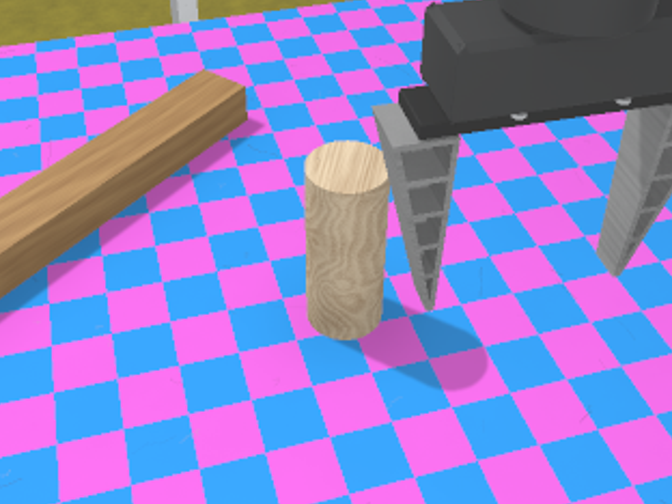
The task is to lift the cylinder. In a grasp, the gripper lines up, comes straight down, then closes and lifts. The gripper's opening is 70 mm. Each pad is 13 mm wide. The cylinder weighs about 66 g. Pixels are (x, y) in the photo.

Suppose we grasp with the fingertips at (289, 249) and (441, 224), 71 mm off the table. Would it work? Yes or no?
No
